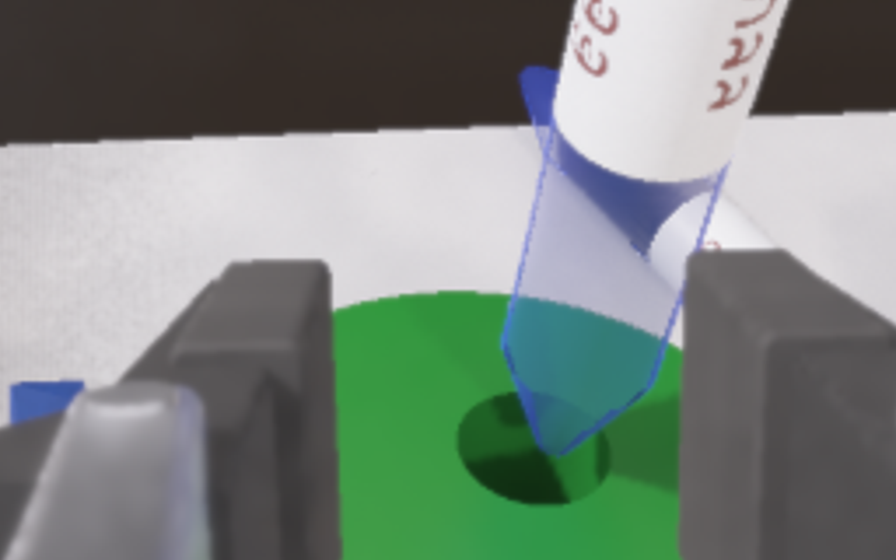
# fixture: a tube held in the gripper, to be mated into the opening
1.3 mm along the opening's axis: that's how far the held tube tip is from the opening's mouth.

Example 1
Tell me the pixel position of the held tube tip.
(554, 441)
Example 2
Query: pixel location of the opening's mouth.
(533, 446)
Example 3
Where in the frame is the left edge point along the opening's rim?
(457, 429)
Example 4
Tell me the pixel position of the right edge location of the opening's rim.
(610, 464)
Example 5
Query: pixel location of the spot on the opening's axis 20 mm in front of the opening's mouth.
(553, 358)
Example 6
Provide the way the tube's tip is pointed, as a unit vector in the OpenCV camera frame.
[-0.11, 0.68, 0.72]
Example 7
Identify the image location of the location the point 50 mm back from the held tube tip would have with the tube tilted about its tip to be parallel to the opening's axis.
(611, 198)
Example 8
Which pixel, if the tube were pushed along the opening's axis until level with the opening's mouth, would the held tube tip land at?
(553, 447)
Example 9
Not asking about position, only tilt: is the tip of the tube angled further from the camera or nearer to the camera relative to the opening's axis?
Further
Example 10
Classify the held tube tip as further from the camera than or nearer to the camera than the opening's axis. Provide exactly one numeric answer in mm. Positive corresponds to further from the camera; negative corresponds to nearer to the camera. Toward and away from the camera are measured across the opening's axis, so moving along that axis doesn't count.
1
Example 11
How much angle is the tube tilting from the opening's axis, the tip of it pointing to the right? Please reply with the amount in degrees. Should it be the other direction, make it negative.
-2
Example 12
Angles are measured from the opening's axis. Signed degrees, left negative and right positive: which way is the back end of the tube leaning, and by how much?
+2°
